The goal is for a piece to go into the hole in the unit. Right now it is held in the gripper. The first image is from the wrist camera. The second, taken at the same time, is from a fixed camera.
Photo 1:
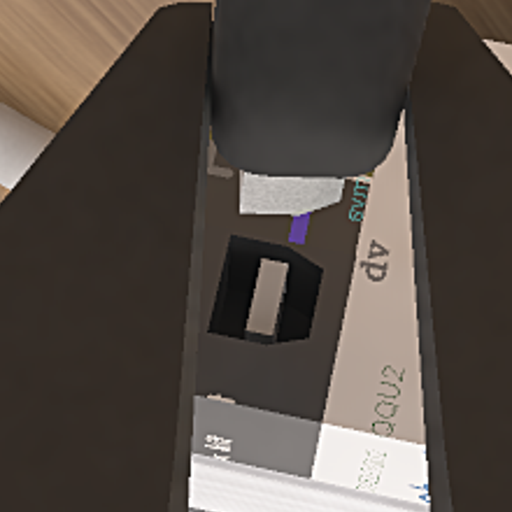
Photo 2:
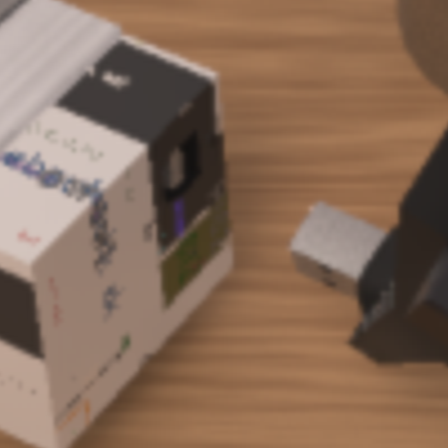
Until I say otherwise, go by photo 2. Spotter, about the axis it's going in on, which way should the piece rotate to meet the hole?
Clockwise
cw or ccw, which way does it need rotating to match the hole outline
cw
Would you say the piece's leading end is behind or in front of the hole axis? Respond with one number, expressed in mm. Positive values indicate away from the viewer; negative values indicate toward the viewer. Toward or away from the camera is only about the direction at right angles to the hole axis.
1.5
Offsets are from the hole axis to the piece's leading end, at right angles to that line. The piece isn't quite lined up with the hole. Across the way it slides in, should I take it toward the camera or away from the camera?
toward
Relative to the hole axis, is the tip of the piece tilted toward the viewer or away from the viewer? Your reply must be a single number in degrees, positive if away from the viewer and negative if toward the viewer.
1
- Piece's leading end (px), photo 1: x=289, y=165
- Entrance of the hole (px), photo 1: x=267, y=293
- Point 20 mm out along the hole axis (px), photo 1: x=279, y=190
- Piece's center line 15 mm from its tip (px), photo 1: x=305, y=71
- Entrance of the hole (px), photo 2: x=181, y=169
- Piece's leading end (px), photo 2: x=306, y=238
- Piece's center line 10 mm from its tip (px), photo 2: x=370, y=267
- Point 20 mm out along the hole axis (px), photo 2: x=308, y=225
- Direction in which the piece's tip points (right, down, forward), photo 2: [-0.87, -0.37, 0.33]
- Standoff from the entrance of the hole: 19.9 mm
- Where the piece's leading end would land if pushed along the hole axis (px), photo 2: x=181, y=182
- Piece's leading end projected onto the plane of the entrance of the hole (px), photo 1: x=277, y=269
